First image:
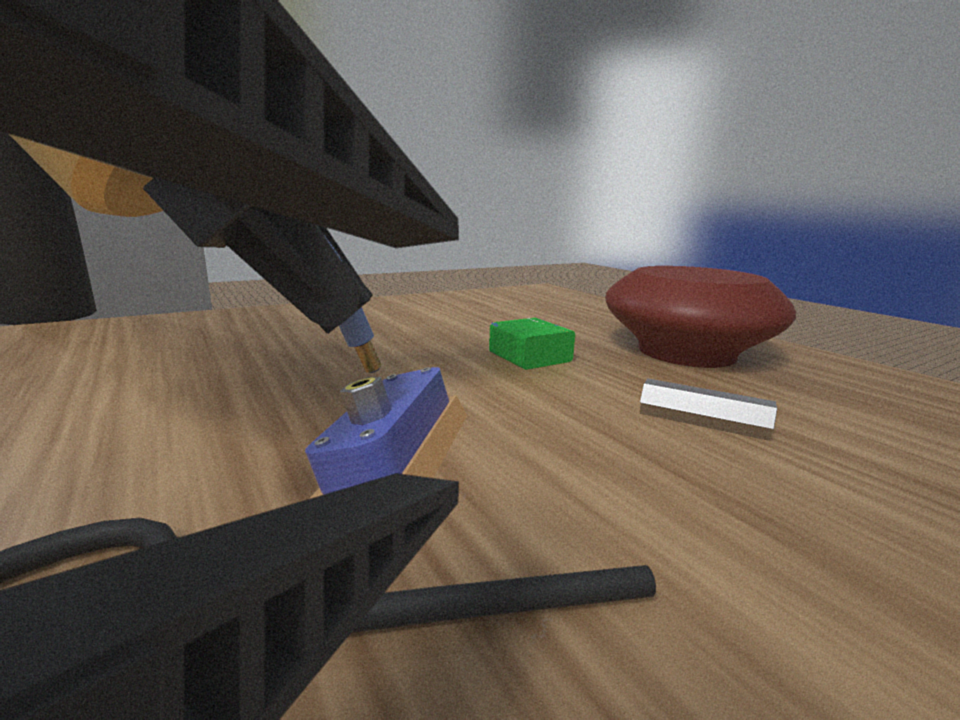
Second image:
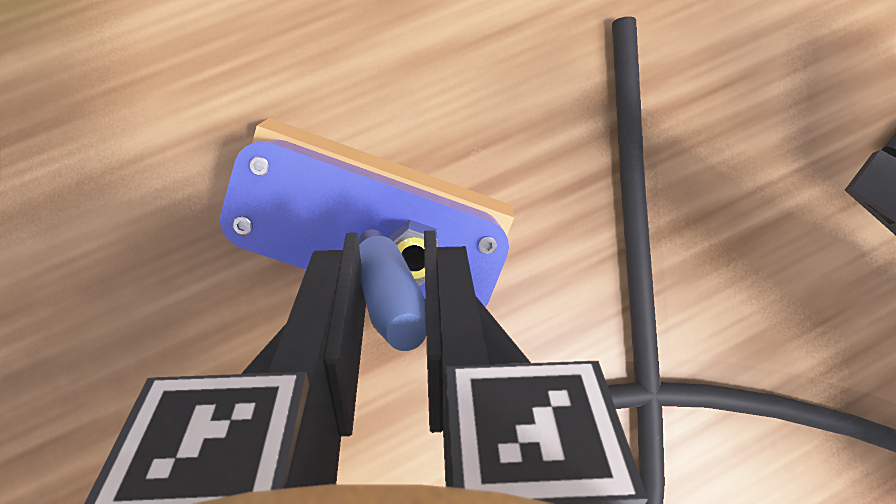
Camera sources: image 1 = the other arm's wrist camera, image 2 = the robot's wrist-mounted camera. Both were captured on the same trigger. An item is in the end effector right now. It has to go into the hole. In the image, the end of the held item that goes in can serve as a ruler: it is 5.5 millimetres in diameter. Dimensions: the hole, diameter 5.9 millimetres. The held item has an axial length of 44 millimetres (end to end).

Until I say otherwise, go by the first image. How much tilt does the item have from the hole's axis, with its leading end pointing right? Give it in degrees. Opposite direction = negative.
5

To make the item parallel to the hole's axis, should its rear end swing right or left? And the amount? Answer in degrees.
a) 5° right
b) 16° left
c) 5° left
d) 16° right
a

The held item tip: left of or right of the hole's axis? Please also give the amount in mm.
Right, 5.4 mm

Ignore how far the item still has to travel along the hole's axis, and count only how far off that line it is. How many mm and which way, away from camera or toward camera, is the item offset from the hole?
8.2 mm away from the camera.

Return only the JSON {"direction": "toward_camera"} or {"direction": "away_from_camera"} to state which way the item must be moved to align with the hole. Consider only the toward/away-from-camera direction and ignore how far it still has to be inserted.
{"direction": "toward_camera"}

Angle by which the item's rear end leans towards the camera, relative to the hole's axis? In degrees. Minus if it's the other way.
11

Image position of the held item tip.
(374, 369)

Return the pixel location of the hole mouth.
(360, 383)

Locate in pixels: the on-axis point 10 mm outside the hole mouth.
(349, 352)

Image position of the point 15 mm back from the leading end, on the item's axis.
(355, 328)

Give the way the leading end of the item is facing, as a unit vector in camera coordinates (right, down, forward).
[0.29, 0.85, 0.44]

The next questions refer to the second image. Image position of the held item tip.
(371, 241)

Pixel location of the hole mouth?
(414, 258)

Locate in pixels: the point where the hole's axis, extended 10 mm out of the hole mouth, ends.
(413, 271)

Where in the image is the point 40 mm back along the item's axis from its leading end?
(402, 321)

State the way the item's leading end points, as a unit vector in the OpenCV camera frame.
[-0.24, -0.30, 0.92]

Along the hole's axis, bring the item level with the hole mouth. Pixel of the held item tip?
(371, 240)

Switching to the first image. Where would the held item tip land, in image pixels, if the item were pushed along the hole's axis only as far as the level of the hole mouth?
(375, 372)
